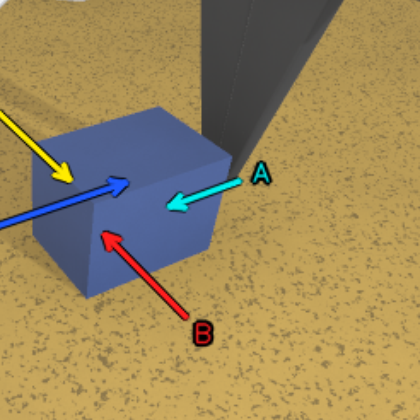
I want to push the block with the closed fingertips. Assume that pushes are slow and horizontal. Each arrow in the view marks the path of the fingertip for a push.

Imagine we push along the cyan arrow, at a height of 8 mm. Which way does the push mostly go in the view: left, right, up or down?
left

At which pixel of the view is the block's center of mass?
[124, 198]

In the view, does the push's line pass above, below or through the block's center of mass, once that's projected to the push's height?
Through it

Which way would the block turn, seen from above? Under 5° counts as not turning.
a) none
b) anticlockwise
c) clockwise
a
